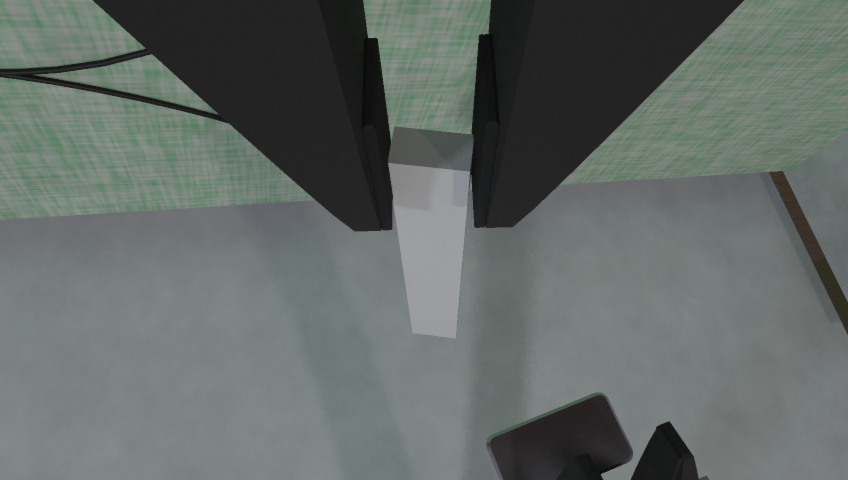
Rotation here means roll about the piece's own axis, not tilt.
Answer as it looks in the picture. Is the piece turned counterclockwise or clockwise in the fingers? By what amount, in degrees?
Clockwise, 9 degrees
